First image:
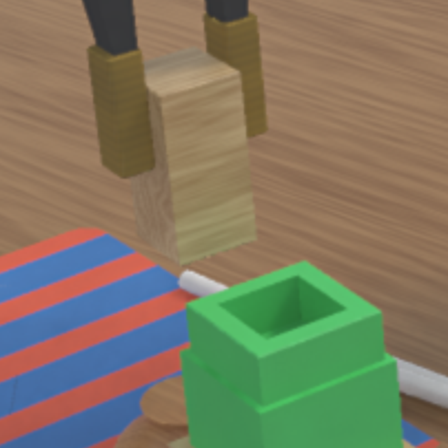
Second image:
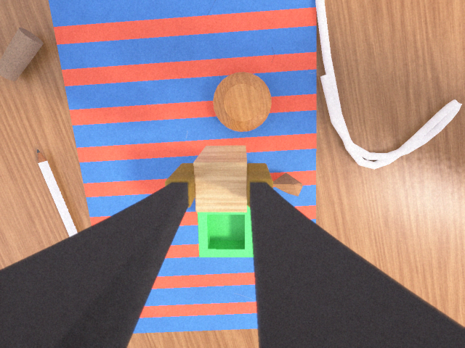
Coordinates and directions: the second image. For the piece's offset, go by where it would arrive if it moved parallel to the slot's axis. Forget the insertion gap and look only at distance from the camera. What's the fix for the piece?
Move it away from the camera.
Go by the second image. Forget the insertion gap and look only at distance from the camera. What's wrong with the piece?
Too close to the camera.
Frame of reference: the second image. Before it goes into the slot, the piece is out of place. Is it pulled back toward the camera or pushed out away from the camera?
Pulled back
